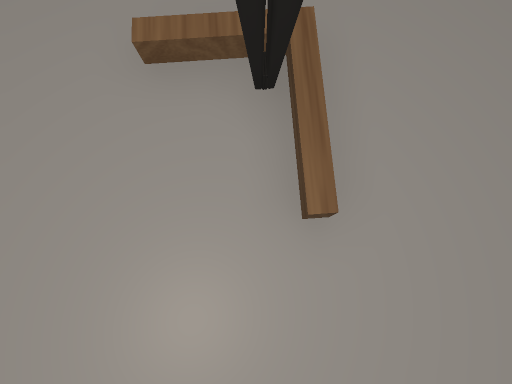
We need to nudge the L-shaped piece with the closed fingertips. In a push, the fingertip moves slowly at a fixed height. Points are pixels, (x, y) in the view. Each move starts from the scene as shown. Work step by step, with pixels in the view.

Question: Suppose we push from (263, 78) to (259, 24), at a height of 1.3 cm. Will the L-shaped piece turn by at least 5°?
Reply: Center of mass: (266, 79)
Looking along the push, its line passes 0.2 cm left of the center of mass.
That leaves almost no lever to turn it.
Answer: No.

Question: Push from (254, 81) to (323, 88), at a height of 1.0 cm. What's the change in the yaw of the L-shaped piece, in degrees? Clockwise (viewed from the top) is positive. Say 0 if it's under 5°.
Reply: Center of mass: (266, 79)
Looking along the push, its line passes 0.1 cm right of the center of mass.
That leaves almost no lever to turn it.
Answer: 0

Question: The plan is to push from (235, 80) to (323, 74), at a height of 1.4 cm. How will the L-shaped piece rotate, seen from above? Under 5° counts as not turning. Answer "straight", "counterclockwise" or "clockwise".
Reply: Center of mass: (266, 79)
The line of the push goes through the center of mass.
That leaves almost no lever to turn it.
Answer: straight
